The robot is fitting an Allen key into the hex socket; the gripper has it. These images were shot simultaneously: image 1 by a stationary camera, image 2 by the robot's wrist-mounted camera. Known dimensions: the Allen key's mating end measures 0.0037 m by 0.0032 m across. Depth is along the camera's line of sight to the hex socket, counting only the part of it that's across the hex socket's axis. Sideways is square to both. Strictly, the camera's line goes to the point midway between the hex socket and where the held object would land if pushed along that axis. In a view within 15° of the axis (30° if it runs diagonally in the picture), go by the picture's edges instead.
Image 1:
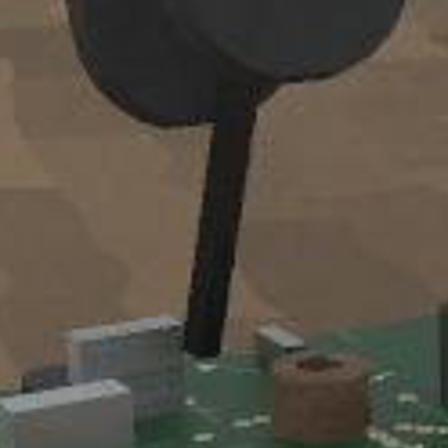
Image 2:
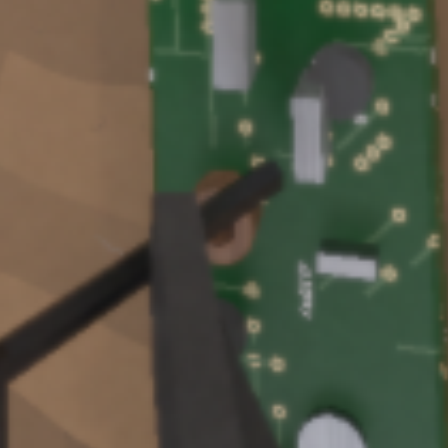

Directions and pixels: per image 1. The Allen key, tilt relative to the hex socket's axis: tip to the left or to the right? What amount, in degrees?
Left, 9°
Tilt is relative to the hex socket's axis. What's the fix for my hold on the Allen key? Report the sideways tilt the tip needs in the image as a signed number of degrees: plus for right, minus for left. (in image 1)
9°
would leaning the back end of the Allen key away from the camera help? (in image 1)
yes
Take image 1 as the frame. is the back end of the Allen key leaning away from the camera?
no
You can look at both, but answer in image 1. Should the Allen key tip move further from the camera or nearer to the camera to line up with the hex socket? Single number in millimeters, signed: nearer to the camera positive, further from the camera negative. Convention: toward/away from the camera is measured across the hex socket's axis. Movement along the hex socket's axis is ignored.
+3
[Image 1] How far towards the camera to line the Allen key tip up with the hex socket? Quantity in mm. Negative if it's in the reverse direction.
+3
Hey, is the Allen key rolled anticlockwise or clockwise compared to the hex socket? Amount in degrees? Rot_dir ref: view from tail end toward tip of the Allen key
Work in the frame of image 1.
Unclear from this view: somewhere between 16° clockwise and 14° anticlockwise. A closer look or another angle would help.
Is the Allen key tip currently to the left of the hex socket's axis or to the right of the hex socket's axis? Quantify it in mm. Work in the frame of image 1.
Left, 10 mm
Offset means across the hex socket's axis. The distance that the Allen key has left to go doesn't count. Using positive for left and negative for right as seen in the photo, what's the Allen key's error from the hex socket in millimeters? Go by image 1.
+10 mm
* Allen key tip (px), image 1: (201, 348)
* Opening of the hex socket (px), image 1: (319, 363)
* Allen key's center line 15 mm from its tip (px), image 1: (222, 204)
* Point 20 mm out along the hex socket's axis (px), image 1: (312, 129)
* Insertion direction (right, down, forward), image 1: [0.01, 0.98, 0.21]
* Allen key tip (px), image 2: (273, 174)
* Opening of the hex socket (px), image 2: (217, 229)
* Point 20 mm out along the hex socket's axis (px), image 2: (173, 330)
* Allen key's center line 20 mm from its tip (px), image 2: (166, 248)
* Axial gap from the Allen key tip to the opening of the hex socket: 1 mm
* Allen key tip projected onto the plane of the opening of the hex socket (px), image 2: (274, 171)
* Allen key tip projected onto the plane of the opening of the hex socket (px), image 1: (201, 356)
